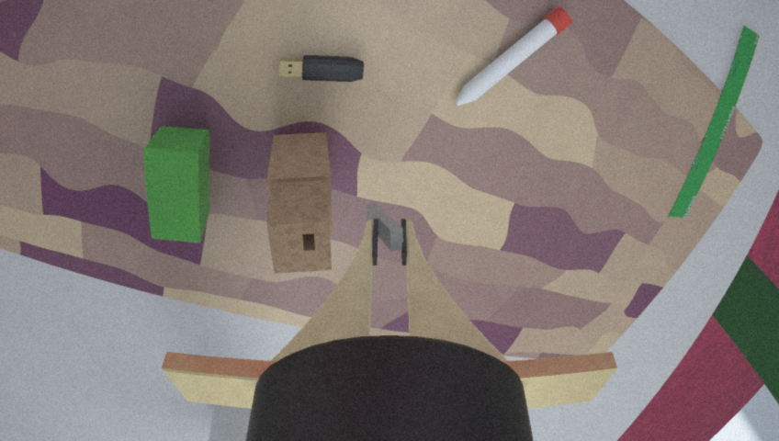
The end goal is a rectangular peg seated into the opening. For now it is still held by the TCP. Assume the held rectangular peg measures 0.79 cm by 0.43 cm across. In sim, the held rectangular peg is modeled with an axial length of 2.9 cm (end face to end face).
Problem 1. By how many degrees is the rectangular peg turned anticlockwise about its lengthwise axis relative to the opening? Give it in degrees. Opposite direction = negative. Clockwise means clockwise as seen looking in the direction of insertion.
2
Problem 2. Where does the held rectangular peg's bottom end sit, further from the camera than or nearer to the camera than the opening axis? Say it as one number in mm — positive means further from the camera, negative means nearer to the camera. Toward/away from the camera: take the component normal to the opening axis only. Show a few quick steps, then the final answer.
Tip at (371,213), opening at (308,242)
Gap along the axis ≈ 2.4 mm
Pushed straight in, it lands at (371,209)
Its miss has a component of 24.8 px nearer to the camera
Scale that way ≈ 2.02 px/mm
Offset = 24.8 / 2.02 = 12.3 mm
Answer: -12.3
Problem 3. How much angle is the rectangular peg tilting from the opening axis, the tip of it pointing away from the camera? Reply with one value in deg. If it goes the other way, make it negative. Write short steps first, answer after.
Tip at (371,213)
20 mm back along its center line: (388,230)
If it were straight, that would be at (379,244)
The difference has a component of 11.2 px nearer to the camera
At about 2.26 px/mm, that's 11.2 / 2.26 = 5.0 mm
Its back end leans asin(5.0 / 20) = 14° that way, so its tip points further from the camera
Answer: 14
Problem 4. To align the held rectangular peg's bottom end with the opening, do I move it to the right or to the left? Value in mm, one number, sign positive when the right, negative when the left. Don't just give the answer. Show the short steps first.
Tip at (371,213), opening at (308,242)
Gap along the axis ≈ 2.4 mm
Pushed straight in, it lands at (371,209)
Its miss has a component of 66.0 px to the right
Scale that way ≈ 2.48 px/mm
Offset = 66.0 / 2.48 = 26.6 mm
Answer: -26.6
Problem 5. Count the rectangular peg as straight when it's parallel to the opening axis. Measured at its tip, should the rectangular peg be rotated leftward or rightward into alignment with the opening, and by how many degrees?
Rightward, 10°
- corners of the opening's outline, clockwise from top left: (302,234), (313,233), (315,249), (303,250)
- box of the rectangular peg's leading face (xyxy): [365, 202, 377, 223]
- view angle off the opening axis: 37°
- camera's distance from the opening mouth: 17.7 cm
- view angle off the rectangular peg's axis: 24°
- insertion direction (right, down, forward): [-0.16, -0.57, 0.81]
